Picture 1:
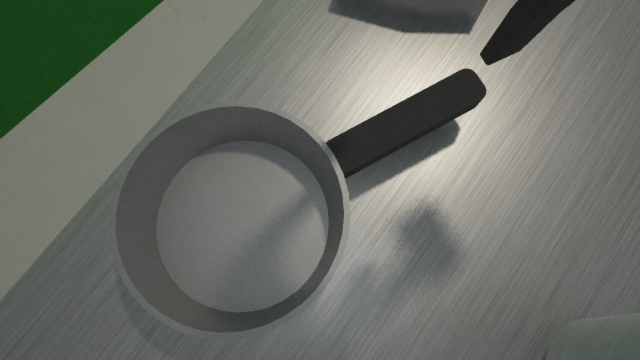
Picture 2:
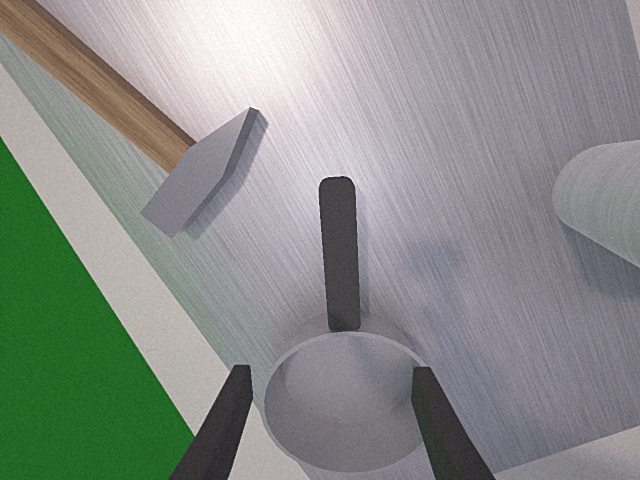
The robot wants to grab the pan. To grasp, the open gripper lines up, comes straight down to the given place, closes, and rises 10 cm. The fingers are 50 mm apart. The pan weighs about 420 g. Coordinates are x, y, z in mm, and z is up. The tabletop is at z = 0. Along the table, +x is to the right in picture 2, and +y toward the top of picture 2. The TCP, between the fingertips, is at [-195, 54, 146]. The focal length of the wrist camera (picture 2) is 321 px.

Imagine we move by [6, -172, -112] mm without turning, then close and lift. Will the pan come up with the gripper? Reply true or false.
false

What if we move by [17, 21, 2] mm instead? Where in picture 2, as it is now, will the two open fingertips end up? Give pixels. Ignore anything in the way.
[304, 329] and [479, 330]

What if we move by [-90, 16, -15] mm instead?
[6, 309] and [145, 310]
